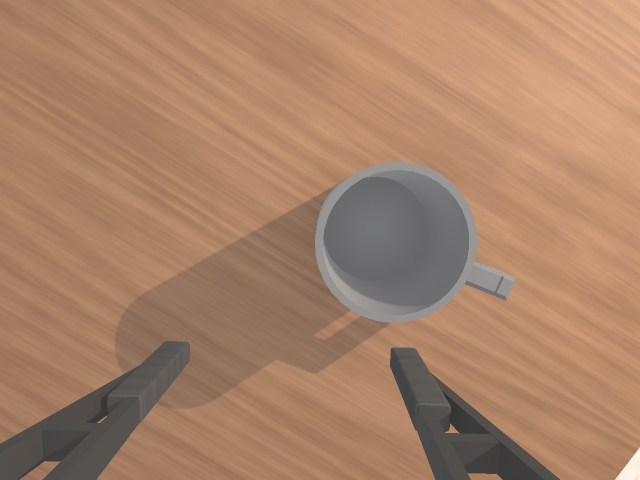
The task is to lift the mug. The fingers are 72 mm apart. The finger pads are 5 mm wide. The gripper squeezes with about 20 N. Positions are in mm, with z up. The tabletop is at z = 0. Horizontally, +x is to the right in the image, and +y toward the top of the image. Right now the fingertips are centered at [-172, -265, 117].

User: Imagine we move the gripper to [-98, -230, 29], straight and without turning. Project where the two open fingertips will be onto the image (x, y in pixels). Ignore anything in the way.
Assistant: [368, 231] and [496, 234]

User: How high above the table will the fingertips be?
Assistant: 29 mm

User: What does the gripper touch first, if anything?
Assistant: The mug
